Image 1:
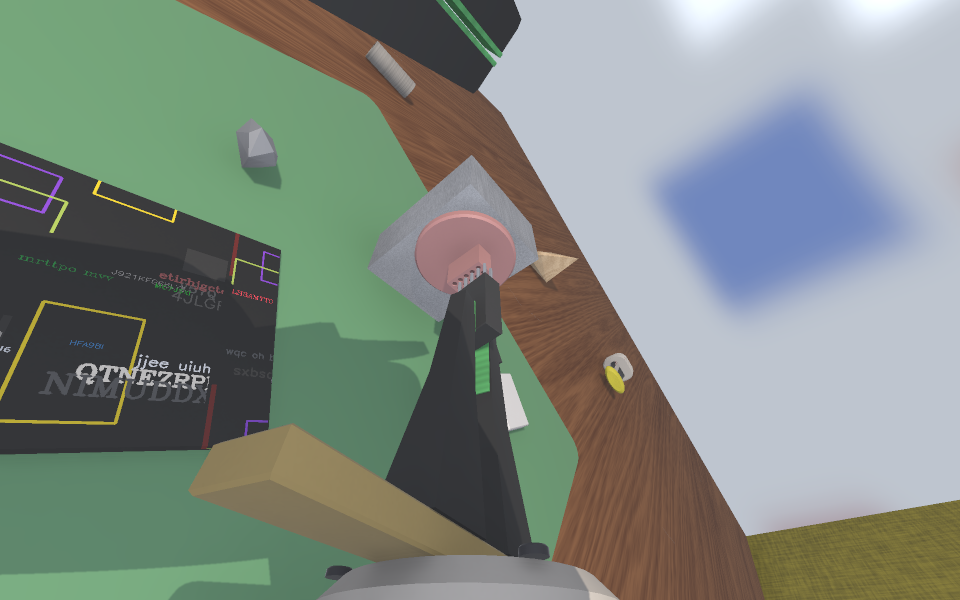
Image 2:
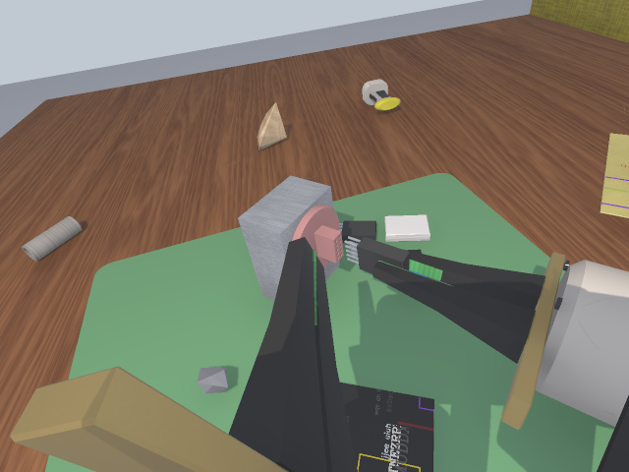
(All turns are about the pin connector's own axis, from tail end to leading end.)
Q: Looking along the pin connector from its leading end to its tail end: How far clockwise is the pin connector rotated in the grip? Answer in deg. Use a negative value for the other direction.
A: 20
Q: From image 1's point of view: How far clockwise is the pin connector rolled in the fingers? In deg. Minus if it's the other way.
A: -20
